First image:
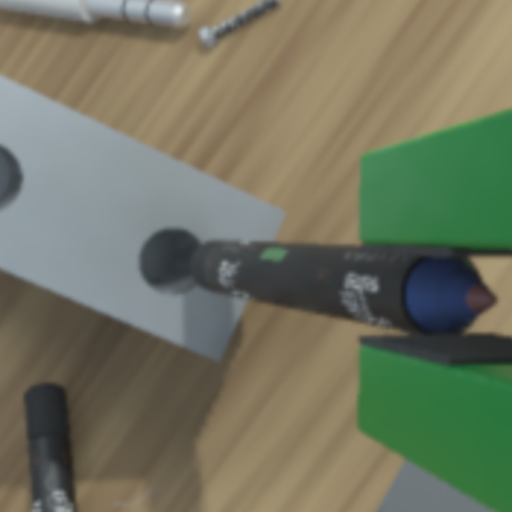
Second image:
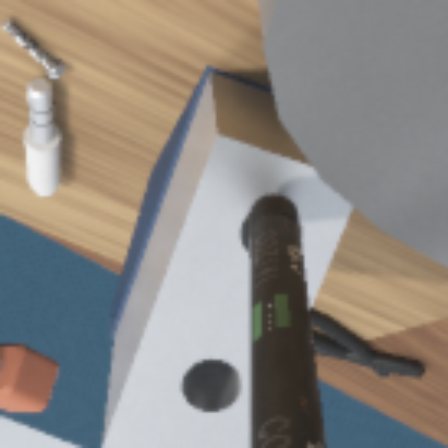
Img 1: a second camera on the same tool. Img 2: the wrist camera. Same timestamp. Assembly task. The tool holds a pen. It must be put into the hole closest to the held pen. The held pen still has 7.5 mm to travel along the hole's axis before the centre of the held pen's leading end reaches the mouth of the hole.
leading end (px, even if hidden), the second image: [273, 215]
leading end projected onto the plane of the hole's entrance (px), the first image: [206, 262]
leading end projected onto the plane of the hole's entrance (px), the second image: [271, 203]
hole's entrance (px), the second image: [271, 233]
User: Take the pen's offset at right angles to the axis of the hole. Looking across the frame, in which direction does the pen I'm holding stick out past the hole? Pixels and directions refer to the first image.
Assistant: To the right.
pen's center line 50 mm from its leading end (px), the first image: [283, 274]
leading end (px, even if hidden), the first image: [215, 266]
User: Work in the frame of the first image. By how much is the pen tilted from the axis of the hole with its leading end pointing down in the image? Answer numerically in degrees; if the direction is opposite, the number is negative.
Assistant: +3.0
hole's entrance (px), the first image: [172, 261]
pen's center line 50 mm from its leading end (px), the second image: [280, 317]
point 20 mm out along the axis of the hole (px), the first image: [193, 270]
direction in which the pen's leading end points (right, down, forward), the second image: [-0.07, -0.36, 0.93]
